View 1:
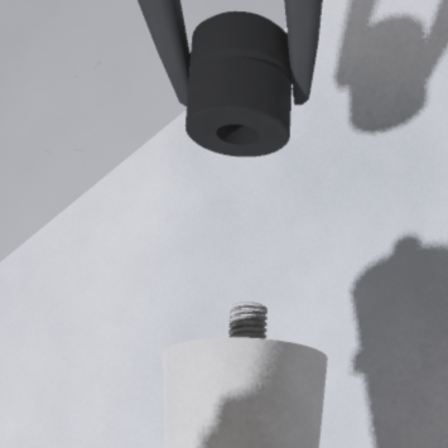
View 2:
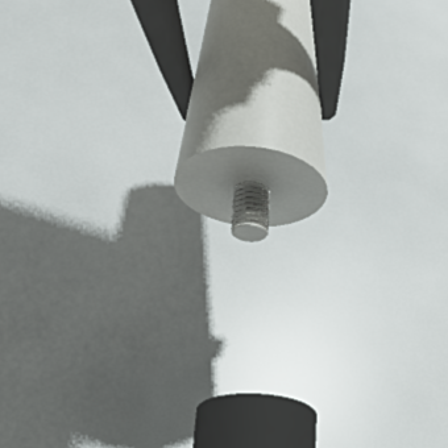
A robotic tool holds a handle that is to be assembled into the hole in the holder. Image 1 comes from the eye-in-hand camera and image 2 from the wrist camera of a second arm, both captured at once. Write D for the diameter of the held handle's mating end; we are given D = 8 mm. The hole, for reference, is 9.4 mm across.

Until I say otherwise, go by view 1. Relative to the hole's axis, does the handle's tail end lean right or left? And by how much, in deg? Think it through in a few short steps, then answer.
Tip at (248, 307)
20 mm back along its center line: (244, 404)
If it were straight, that would be at (243, 404)
The difference has a component of 1.0 px right
At about 5.09 px/mm, that's 1.0 / 5.09 = 0.2 mm
Its tail end leans asin(0.2 / 20) = 1° that way, so its tip points left
Answer: 1° right

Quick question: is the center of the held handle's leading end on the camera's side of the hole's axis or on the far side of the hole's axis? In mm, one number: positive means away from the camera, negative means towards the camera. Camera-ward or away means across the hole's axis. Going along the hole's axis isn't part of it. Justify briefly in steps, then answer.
View 1: tip at (248, 307), hole at (237, 134)
View 2: tip at (249, 234), hole at (257, 411)
Let g be the gap along the axis, d the offset away from view 1's camera, and s the offset to the right in view 1
s ≈ 4.2 mm
In view 1 it looks 34.0 mm out along the axis: 0.89 g + 0.46 d - 0.01 s = 34.0
In view 2 it looks 36.8 mm out along the axis: 0.95 g - 0.28 d - 0.11 s = 36.8
Solving: g = 38.9 mm, d = -1.2 mm
Answer: -1.2
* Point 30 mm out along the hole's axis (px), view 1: (230, 266)
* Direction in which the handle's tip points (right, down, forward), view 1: [0.00, -0.96, 0.28]
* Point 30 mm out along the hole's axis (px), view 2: (267, 271)
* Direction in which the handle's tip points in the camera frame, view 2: [0.02, 0.92, -0.38]
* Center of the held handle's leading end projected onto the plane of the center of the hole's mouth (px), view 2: (234, 411)
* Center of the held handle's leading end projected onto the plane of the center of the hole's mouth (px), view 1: (257, 134)
